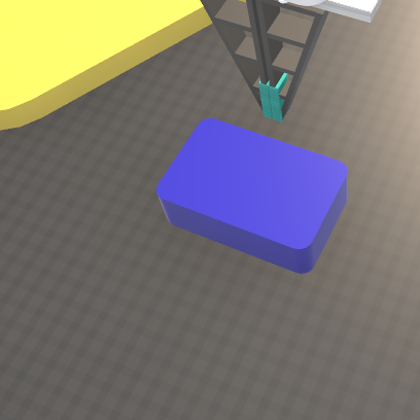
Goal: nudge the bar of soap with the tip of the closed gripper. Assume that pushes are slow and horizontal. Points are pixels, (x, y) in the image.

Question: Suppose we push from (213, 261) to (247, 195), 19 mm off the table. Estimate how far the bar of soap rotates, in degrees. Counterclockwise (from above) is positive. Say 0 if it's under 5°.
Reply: 0
